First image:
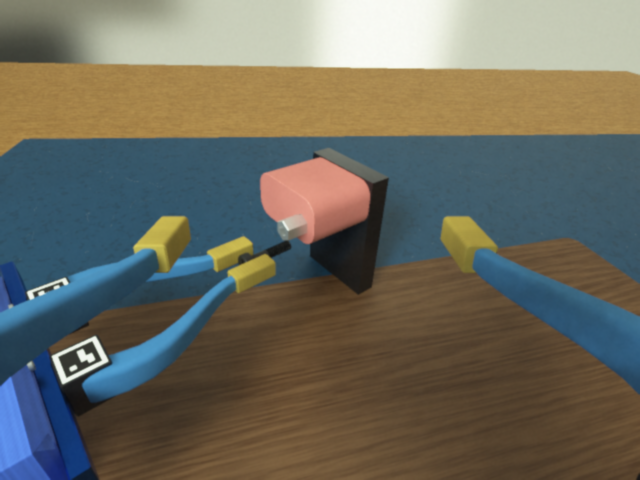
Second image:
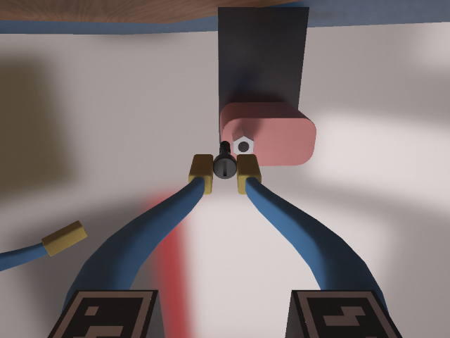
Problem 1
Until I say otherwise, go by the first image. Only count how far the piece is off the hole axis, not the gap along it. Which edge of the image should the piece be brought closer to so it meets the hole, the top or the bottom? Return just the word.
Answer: top
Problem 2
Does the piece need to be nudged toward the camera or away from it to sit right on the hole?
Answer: Away from it
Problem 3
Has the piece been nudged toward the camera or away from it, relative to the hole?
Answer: Toward it
